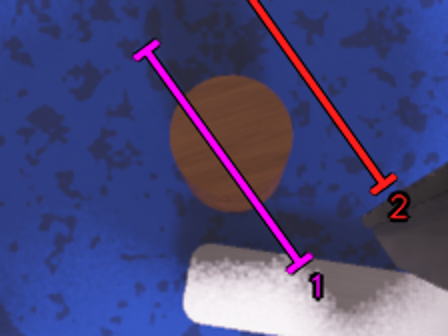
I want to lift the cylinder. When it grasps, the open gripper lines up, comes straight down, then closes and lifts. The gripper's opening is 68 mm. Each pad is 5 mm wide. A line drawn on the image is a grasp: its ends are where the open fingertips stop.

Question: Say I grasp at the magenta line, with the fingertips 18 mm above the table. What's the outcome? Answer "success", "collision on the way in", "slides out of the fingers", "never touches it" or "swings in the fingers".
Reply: success
